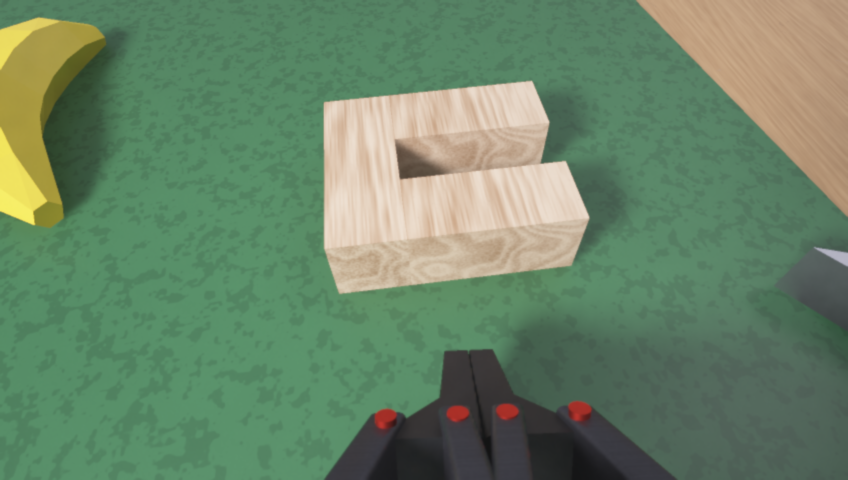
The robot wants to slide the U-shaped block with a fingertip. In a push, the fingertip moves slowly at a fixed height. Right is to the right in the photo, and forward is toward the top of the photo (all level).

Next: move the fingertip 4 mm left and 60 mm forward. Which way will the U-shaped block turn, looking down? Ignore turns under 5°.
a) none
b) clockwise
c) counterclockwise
a

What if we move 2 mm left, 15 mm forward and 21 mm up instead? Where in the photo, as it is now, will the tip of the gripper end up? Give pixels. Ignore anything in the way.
(462, 295)

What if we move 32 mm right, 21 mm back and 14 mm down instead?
(589, 472)

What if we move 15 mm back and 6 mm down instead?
(471, 444)

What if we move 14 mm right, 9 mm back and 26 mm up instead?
(540, 378)
